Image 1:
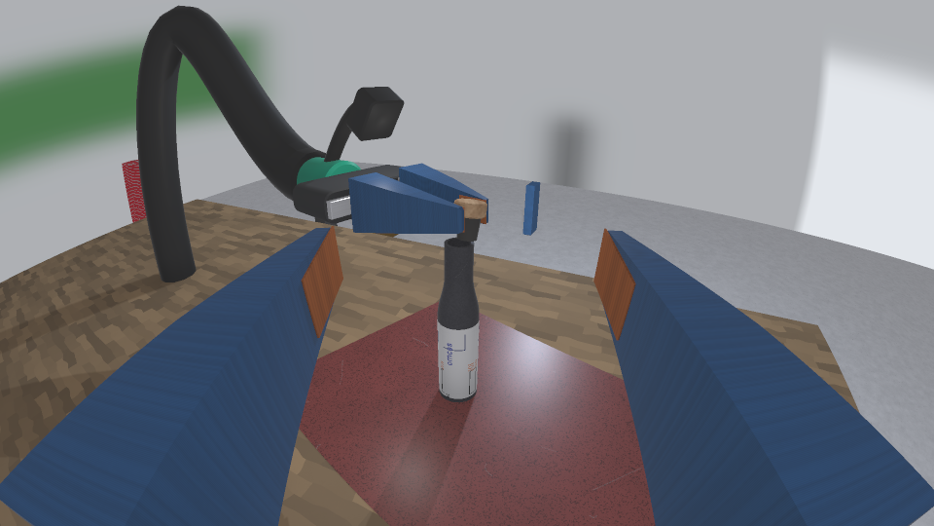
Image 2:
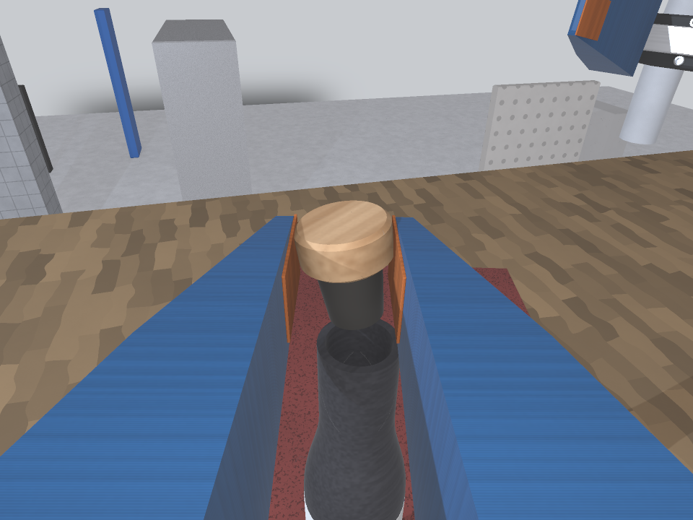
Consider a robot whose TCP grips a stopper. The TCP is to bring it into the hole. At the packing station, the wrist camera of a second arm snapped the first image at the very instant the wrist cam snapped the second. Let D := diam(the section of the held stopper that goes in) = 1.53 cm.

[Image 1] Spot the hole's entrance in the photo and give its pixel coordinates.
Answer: [459, 242]
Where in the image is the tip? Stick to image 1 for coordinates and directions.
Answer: [466, 238]
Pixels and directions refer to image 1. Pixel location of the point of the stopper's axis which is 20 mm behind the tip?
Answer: [470, 208]
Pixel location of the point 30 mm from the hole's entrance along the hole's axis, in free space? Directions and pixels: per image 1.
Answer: [459, 199]
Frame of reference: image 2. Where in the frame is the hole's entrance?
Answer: [359, 341]
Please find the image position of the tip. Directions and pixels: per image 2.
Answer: [356, 311]
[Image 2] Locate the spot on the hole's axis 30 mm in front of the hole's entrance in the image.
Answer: [362, 229]
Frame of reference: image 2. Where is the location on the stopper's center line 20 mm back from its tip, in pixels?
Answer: [344, 240]
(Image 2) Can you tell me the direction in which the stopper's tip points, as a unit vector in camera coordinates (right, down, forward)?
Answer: [0.13, 0.84, 0.53]
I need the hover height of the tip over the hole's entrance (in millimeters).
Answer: 4.2 mm
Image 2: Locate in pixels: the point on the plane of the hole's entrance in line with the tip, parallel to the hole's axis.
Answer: [355, 324]
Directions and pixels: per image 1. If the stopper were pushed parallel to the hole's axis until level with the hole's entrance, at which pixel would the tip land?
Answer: [466, 244]
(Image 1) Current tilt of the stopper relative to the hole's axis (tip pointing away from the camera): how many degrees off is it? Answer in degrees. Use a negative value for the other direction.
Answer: -7
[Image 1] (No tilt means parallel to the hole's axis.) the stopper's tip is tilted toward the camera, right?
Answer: yes
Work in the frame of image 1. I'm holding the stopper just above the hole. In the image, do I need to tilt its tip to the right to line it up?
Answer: Yes
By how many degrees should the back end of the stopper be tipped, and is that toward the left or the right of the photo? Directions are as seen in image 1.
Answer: 5°, toward the left.
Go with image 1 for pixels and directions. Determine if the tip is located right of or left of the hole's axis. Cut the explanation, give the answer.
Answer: Right
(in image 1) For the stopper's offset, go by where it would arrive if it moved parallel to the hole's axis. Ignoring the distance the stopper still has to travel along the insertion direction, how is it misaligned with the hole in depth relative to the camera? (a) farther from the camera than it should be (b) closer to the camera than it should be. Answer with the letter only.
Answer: b
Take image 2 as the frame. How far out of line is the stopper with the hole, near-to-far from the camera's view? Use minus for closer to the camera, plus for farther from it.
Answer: +6.0 mm
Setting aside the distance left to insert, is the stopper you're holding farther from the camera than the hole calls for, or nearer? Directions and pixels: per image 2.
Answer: Farther
